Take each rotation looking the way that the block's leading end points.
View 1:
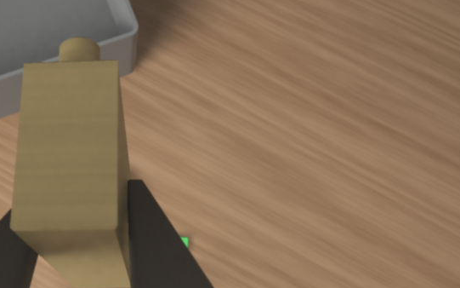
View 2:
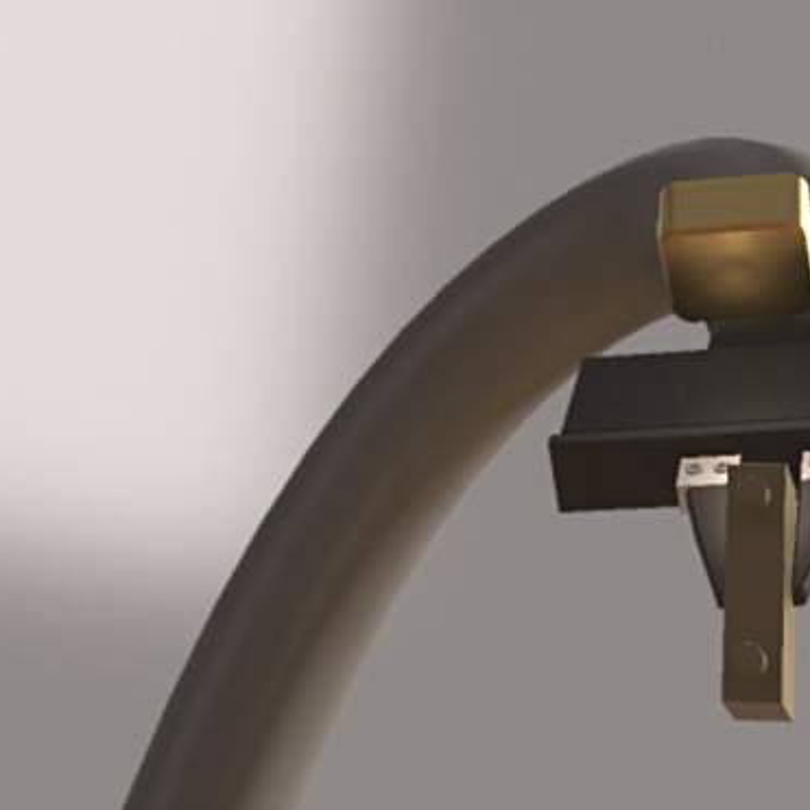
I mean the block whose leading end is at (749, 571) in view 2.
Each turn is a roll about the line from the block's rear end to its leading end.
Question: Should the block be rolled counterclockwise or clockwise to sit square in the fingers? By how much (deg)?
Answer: 4° clockwise

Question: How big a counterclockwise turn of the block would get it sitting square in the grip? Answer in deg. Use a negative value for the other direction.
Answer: -4
